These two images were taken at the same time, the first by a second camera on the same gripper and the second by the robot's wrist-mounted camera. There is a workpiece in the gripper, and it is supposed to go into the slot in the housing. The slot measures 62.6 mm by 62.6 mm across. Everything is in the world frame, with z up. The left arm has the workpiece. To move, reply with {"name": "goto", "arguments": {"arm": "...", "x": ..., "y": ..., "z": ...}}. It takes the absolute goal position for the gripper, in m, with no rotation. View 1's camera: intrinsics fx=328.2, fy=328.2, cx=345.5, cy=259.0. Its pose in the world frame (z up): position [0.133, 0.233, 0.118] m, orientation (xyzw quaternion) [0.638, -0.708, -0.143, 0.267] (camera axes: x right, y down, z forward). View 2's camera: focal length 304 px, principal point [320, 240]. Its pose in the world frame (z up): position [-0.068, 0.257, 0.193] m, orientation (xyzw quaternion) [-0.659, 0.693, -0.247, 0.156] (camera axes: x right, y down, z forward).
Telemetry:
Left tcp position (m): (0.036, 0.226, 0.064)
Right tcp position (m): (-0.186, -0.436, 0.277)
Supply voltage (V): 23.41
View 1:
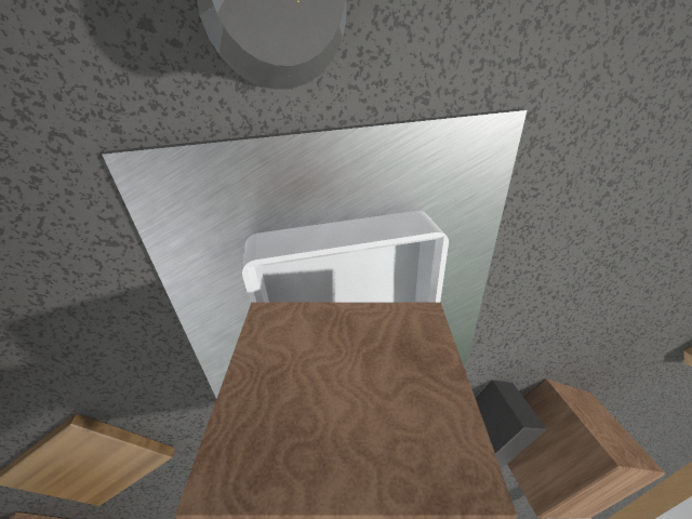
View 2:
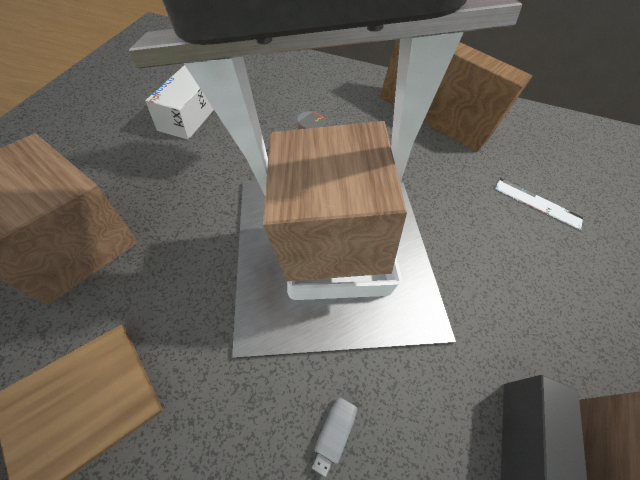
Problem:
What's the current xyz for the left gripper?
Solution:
(0.036, 0.226, 0.064)
